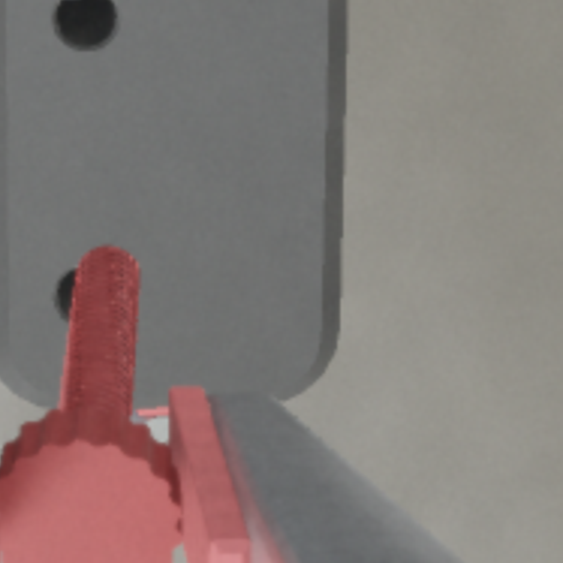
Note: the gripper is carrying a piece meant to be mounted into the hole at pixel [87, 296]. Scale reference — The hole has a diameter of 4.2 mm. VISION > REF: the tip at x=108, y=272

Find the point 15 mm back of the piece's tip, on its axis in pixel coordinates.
x=95, y=404

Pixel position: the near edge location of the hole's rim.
x=80, y=268

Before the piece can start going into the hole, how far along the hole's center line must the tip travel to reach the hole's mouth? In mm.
17 mm

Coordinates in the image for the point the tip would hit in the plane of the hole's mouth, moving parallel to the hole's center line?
x=85, y=188

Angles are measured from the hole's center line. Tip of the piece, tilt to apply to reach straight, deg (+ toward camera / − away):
-7°

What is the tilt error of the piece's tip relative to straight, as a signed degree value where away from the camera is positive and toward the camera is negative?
-7°

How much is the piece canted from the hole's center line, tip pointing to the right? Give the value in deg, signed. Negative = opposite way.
+10

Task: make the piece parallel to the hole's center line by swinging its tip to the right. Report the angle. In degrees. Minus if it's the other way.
-10

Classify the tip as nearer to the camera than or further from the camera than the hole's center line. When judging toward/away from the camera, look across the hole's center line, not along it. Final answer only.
nearer

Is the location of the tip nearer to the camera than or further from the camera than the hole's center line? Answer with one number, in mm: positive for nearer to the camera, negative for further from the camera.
+8
